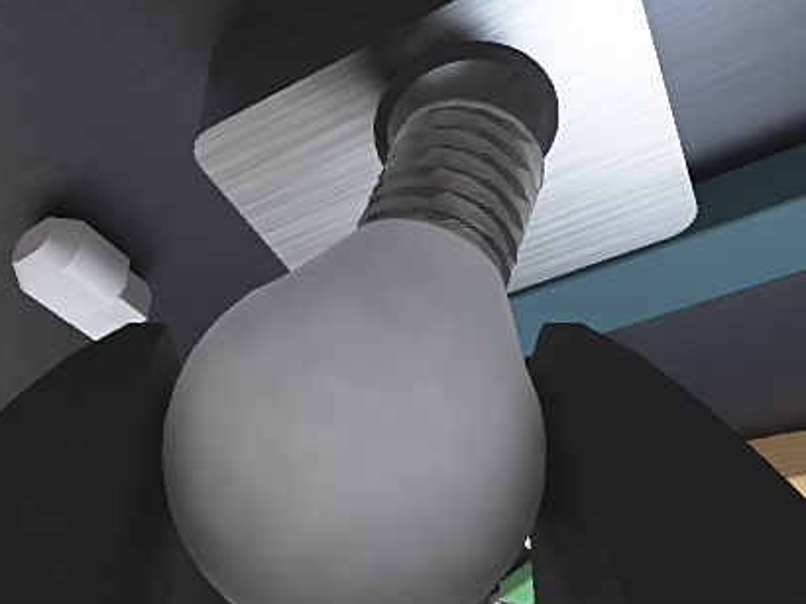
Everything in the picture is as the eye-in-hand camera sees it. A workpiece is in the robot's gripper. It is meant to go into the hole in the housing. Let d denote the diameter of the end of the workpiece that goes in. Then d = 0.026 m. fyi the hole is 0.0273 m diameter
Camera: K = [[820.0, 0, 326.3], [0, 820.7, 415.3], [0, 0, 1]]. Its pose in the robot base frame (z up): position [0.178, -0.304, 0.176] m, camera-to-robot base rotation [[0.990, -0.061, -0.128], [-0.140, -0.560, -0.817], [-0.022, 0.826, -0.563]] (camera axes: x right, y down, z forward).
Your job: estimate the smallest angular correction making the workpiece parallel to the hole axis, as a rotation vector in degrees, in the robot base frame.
[-6, 21, 0]
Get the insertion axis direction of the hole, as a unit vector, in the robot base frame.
[0.00, 0.00, -1.00]
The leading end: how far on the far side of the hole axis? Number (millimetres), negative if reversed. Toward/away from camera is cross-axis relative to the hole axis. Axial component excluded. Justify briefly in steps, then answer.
Leading end at (470, 156), hole at (465, 131)
Gap along the axis ≈ 8.8 mm
Pushed straight in, it lands at (467, 123)
Its miss has a component of 7.7 px nearer to the camera
Scale that way ≈ 4.81 px/mm
Offset = 7.7 / 4.81 = 1.6 mm
Answer: -1.6
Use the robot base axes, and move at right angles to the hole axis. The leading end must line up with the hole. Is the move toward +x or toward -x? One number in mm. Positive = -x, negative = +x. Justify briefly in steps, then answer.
Move to the right ≈ -0.4 mm, along [1.00, 0.10, 0.00]
Move further from the camera ≈ 1.6 mm, along [0.10, -1.00, 0.00]
x: -0.4 × 1.0 + 1.6 × 0.1 = -0.2 mm
Answer: 0.2
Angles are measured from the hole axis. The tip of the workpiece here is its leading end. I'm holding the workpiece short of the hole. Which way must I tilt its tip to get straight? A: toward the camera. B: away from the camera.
B
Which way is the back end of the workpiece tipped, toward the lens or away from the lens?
Away from the lens
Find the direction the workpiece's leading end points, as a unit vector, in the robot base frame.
[0.35, 0.11, -0.93]
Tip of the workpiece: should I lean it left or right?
Left.
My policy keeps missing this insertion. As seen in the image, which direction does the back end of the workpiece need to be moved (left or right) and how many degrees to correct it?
Right, 21 degrees
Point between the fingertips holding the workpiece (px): (353, 359)
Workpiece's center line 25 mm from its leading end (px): (424, 272)
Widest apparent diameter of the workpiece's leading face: 141 px
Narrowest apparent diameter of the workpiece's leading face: 101 px
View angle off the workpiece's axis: 47°
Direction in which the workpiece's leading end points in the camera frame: [0.36, -0.85, 0.39]
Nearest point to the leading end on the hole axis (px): (469, 164)
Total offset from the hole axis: 1.7 mm
